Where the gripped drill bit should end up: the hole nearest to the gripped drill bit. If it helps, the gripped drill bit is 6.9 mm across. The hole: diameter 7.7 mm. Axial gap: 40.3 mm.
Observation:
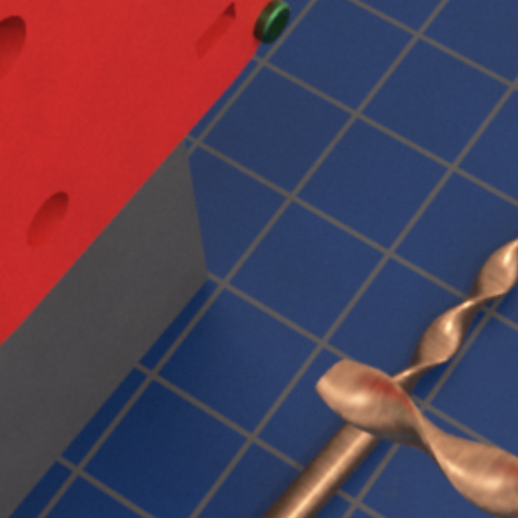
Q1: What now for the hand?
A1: Shift the gripped drill bit 3 mm toward the bottom of the picture and 1 mm away from the viewer. Then guide it straight in.
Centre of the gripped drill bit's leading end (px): (331, 375)
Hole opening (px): (47, 219)
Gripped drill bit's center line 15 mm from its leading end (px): (441, 446)
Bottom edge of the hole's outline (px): (29, 246)
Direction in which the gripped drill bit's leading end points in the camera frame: [-0.81, -0.49, 0.33]
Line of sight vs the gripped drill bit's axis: 74.5°
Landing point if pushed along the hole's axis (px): (57, 197)
